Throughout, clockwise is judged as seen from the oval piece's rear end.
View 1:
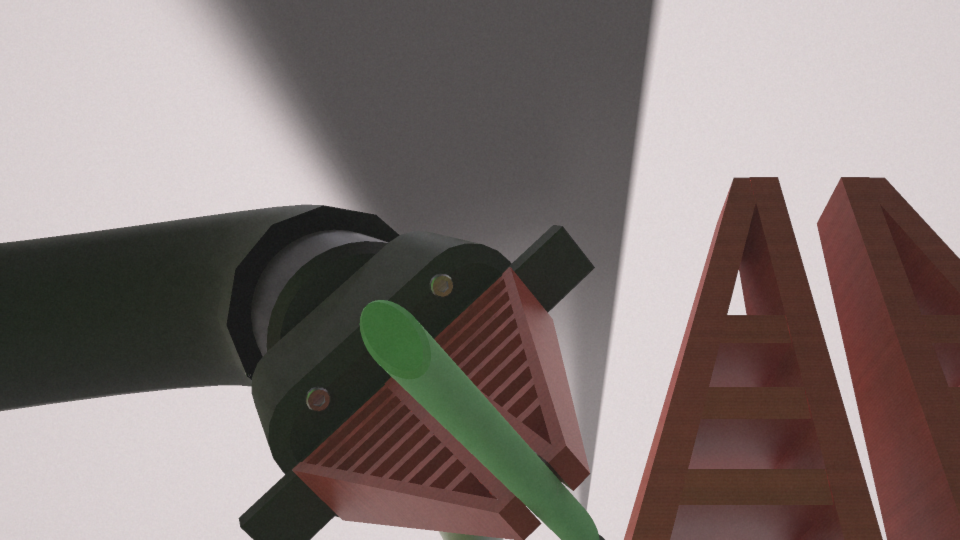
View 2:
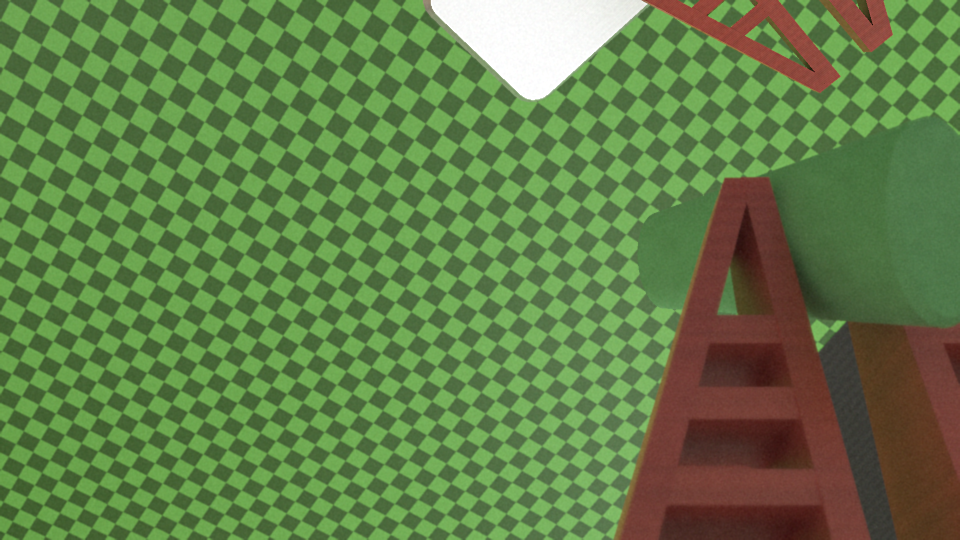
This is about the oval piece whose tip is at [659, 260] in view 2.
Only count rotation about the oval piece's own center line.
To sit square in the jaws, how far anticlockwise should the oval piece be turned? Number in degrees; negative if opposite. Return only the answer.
-5
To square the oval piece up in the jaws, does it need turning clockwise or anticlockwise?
clockwise
